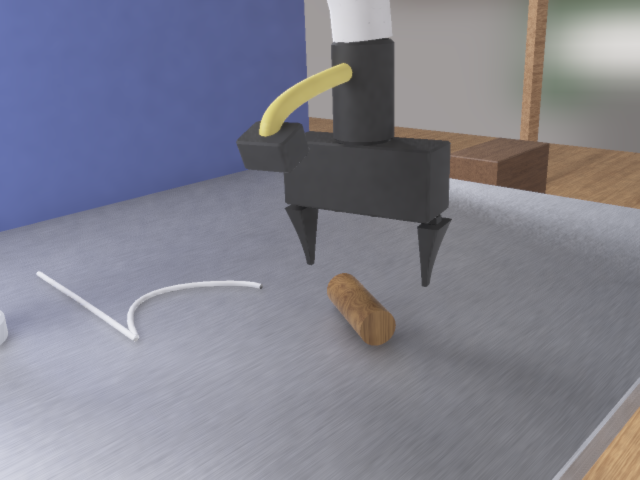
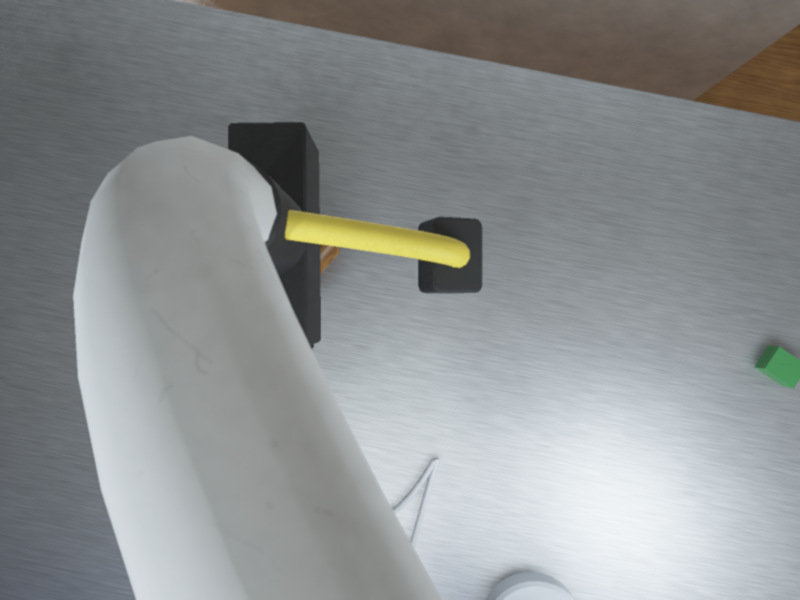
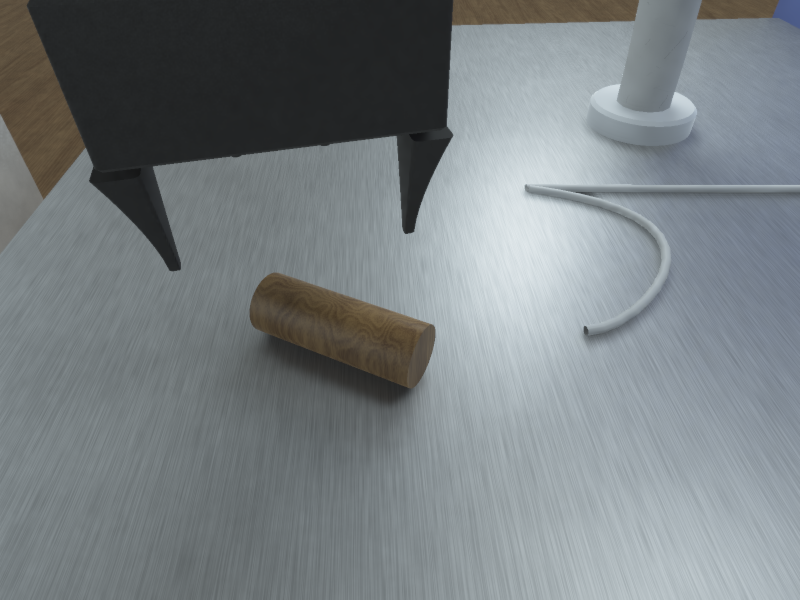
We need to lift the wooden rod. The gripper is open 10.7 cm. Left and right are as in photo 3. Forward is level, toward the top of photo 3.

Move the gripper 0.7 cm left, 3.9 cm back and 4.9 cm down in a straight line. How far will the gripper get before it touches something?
About 4.0 cm
